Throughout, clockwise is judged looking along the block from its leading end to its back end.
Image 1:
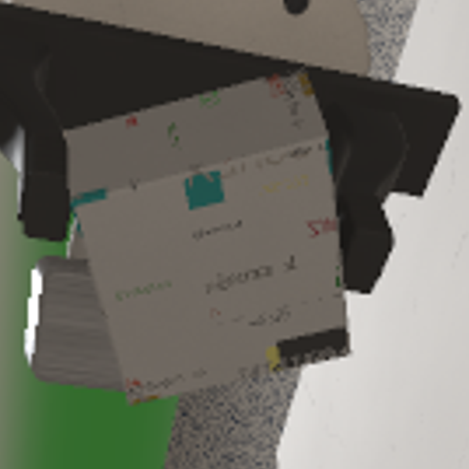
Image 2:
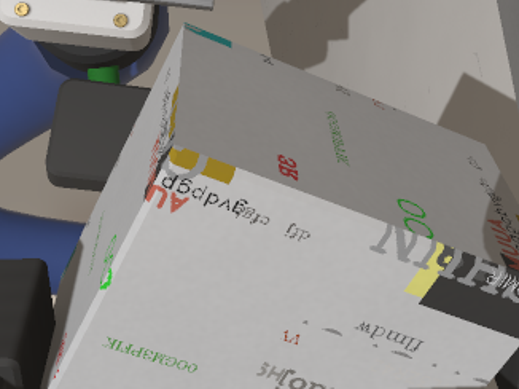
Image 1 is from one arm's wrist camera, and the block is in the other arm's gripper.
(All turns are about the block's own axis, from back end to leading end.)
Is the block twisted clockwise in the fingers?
no
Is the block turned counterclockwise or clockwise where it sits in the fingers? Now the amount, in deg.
counterclockwise, 26°
